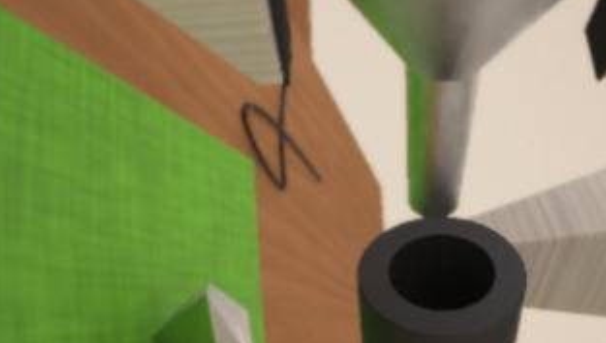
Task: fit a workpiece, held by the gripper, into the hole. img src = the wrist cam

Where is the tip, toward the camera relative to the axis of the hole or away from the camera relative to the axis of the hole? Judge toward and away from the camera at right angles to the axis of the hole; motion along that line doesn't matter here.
away
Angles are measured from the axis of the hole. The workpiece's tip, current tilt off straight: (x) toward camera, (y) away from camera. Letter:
y
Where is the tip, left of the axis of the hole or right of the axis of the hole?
left
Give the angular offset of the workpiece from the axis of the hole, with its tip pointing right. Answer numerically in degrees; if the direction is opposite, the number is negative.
-2
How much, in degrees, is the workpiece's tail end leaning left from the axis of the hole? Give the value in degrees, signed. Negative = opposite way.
-2
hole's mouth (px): [442, 270]
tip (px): [433, 199]
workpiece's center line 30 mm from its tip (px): [444, 38]
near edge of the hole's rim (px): [440, 311]
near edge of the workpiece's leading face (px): [432, 218]
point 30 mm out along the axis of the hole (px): [448, 112]
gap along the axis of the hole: 9.5 mm
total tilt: 6°
